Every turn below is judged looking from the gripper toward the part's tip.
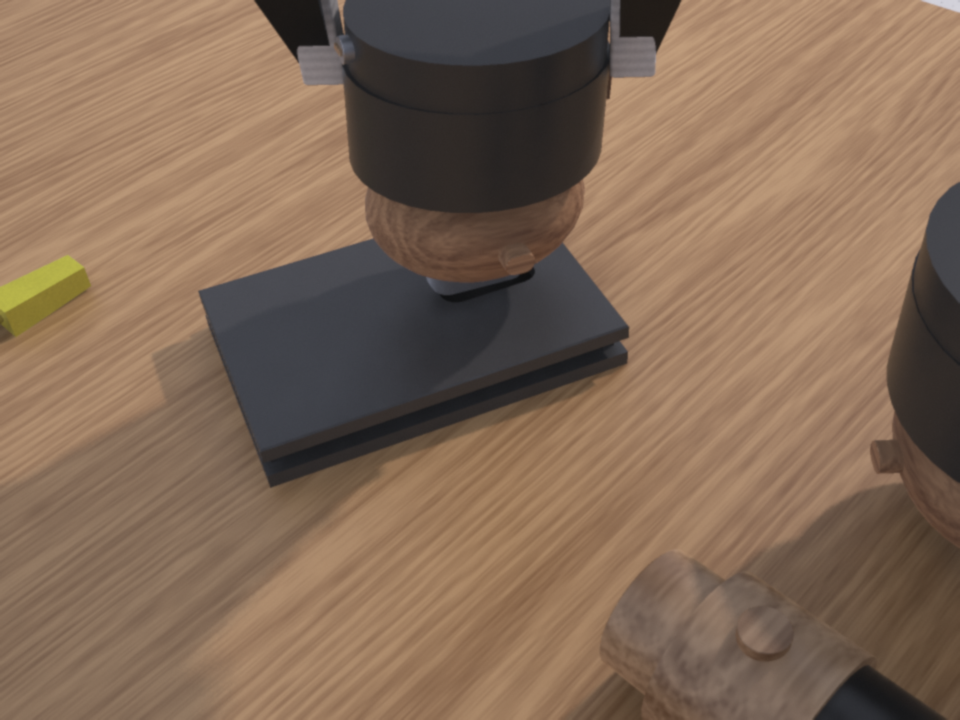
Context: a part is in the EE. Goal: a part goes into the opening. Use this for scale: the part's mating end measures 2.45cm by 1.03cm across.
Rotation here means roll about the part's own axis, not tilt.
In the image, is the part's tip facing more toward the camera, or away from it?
Away
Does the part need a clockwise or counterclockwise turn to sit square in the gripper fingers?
Clockwise
